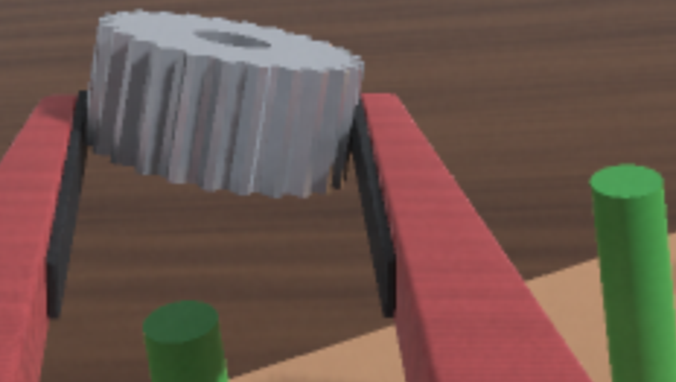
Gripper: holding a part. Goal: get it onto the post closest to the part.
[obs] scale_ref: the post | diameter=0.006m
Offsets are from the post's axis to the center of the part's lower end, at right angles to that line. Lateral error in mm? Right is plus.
4.6 mm
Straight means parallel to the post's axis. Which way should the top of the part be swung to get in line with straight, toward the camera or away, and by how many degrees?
Toward the camera, 10°
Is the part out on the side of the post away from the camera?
Yes
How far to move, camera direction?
1.8 mm toward the camera.
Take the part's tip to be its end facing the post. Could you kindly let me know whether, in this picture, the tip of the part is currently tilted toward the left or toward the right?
The tip is tilted toward the left.
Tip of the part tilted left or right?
Left
